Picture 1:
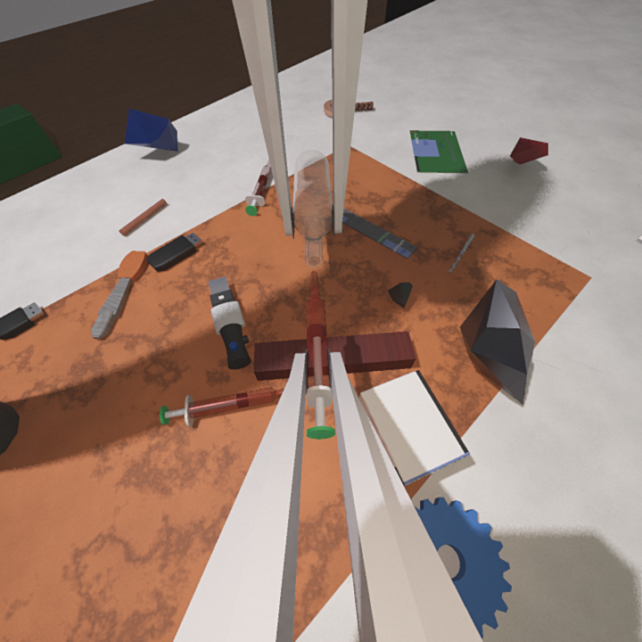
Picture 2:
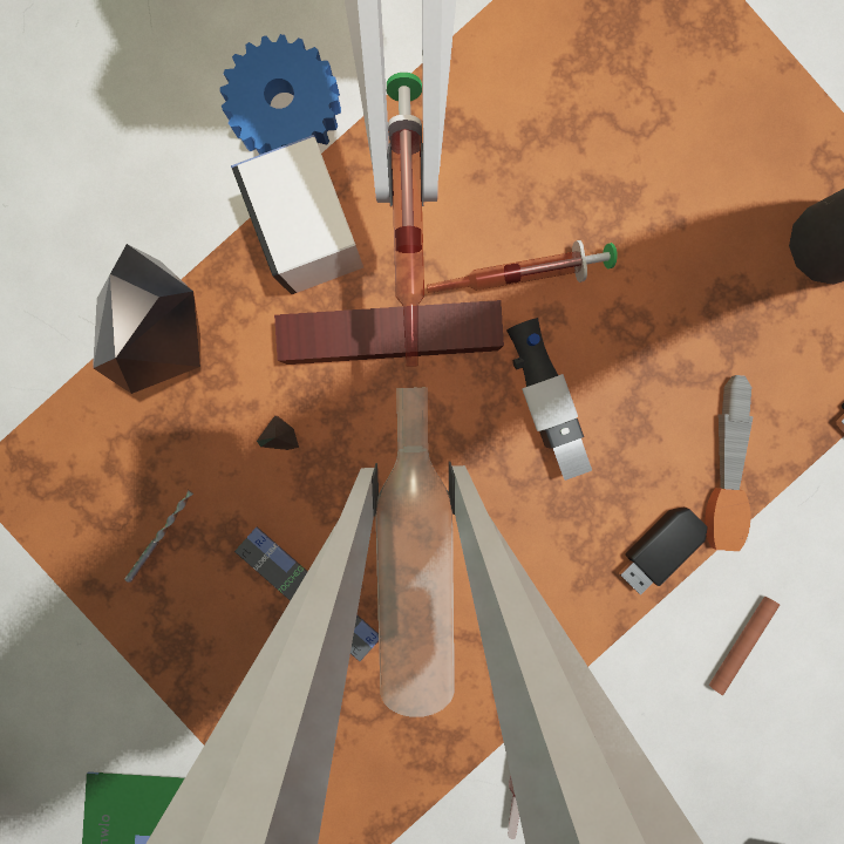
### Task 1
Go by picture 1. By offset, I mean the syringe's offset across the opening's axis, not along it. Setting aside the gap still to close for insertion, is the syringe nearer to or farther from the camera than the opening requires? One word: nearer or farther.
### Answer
farther
